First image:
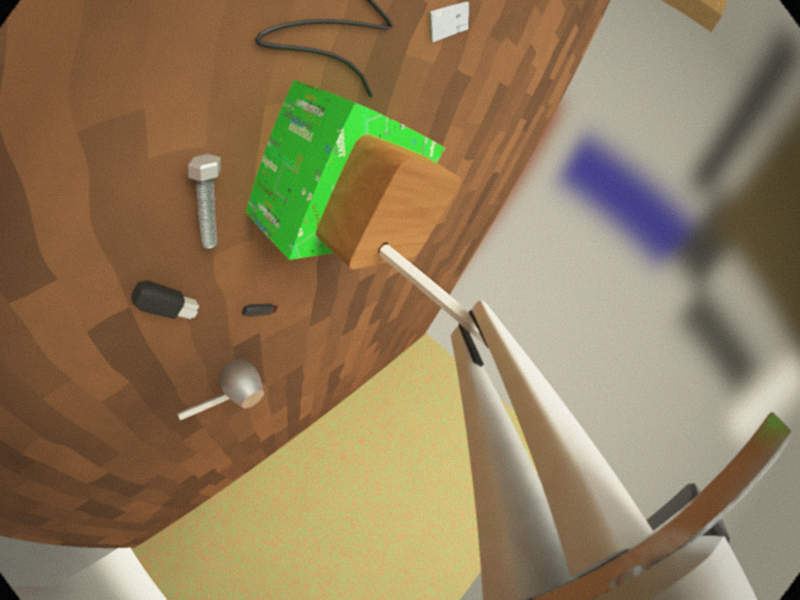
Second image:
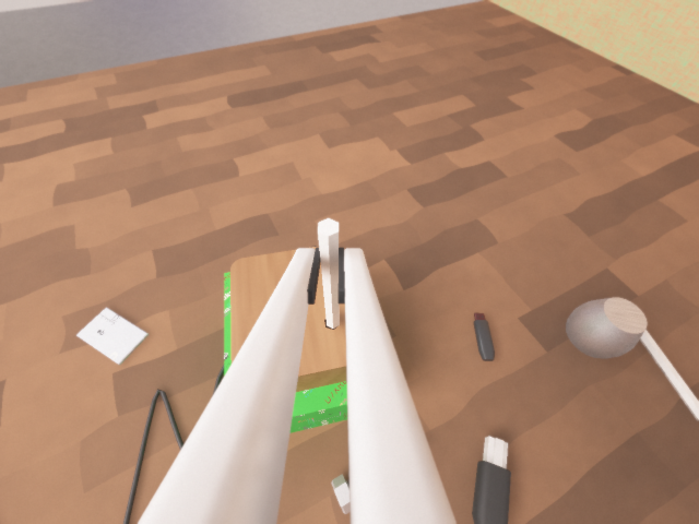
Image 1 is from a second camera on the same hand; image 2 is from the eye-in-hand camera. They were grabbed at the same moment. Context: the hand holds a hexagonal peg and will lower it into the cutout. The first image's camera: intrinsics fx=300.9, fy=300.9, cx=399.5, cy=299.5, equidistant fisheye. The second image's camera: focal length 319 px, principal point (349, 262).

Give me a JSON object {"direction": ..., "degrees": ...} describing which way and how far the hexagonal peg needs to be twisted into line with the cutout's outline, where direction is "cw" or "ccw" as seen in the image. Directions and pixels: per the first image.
{"direction": "ccw", "degrees": 11}
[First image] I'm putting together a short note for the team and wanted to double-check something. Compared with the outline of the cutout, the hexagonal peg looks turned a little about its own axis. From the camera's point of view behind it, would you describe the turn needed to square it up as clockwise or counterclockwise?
Counterclockwise
